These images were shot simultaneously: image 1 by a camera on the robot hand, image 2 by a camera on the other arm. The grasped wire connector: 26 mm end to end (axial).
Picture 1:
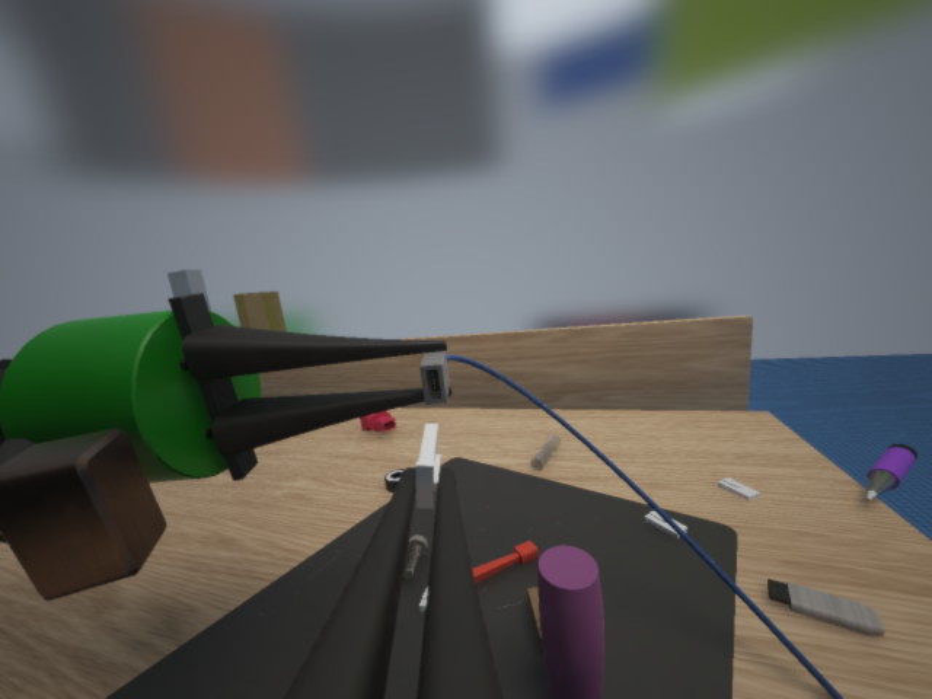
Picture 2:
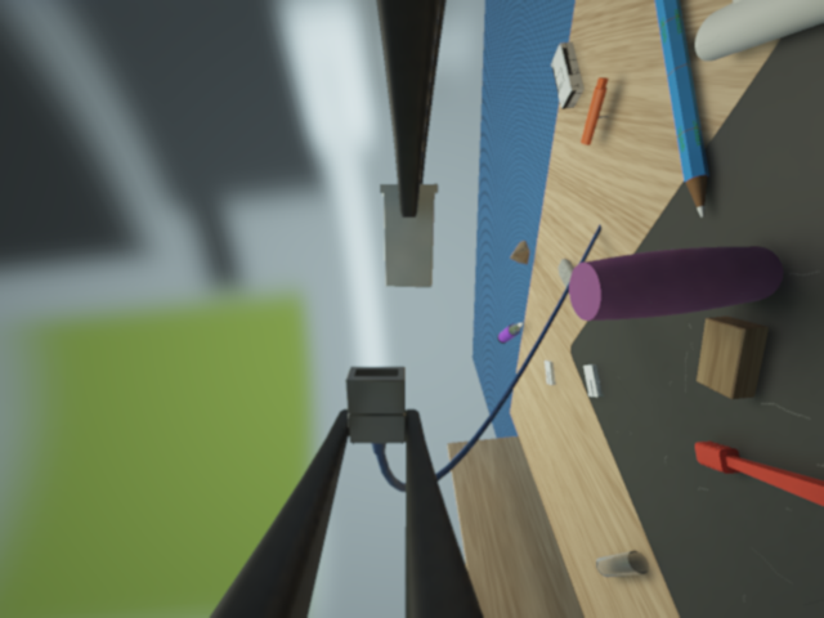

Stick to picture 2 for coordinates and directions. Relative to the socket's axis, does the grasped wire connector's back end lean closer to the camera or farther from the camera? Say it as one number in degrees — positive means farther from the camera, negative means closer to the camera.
1
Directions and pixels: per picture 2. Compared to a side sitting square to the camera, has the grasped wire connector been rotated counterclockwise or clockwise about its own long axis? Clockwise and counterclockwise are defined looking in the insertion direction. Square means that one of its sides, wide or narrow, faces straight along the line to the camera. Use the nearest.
clockwise
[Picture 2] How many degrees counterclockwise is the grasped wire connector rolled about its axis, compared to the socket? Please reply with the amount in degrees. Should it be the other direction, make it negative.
-8
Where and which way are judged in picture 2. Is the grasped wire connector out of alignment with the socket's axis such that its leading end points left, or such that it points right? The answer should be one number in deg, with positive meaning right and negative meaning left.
0
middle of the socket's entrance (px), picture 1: x=433, y=384
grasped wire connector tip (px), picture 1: x=431, y=439
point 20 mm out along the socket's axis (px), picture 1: x=429, y=405
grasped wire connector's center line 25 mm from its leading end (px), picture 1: x=425, y=484
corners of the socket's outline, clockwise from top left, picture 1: x=425, y=370, x=437, y=369, x=441, y=399, x=429, y=400
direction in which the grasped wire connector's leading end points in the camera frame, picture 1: [0.00, -0.32, 0.95]
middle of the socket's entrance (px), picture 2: x=376, y=372
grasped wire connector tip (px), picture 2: x=409, y=285
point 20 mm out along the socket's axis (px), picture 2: x=374, y=311
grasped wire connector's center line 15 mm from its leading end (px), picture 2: x=409, y=230
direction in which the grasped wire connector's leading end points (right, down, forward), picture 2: [0.00, 0.95, 0.32]
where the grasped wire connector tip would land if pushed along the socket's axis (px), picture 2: x=408, y=372
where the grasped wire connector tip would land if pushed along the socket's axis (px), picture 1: x=437, y=406
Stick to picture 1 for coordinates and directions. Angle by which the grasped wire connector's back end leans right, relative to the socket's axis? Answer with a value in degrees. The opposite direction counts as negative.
1
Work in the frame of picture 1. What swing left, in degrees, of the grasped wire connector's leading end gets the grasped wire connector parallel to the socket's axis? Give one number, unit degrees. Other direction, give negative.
-1
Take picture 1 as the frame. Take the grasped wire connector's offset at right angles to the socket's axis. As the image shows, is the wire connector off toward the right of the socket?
Yes
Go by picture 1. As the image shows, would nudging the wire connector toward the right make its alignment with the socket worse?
Yes
